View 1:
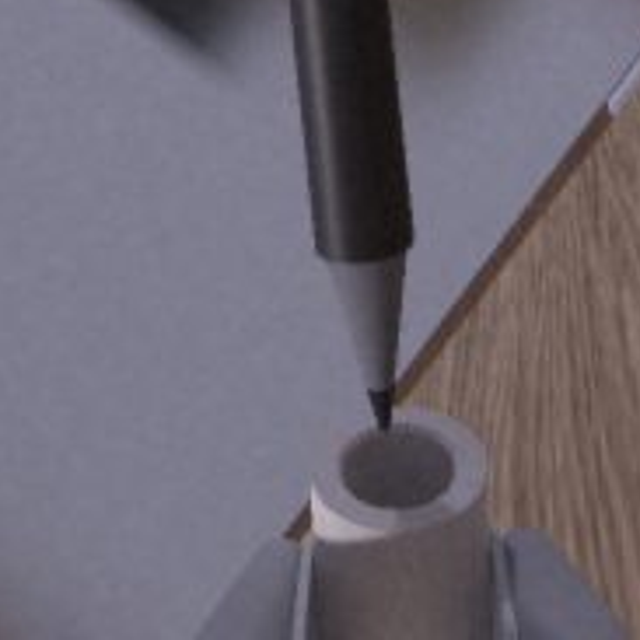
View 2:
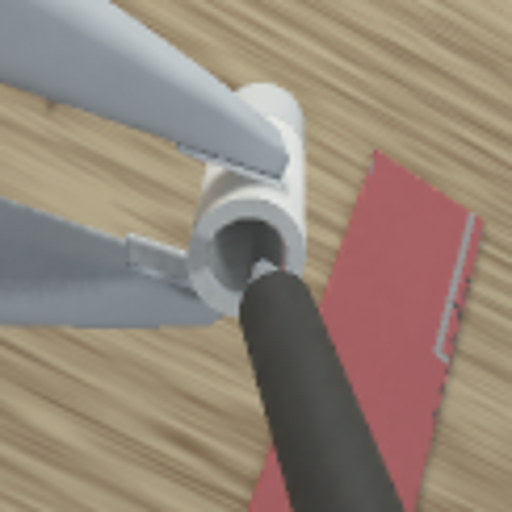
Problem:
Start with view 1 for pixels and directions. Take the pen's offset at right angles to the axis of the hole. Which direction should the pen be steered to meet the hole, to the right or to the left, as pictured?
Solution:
It should be steered to the right.

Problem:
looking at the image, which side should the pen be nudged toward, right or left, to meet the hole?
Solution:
right

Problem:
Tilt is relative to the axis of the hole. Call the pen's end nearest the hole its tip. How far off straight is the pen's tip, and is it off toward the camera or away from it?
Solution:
8°, toward the camera

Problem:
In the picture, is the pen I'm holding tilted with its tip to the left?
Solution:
No

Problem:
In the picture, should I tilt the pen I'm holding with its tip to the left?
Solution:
Yes

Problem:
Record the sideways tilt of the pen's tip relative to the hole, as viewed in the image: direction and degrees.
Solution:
Right, 4°

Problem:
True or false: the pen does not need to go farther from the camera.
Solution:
True

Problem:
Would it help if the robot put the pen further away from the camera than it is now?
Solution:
No

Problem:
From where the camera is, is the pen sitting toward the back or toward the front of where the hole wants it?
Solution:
back
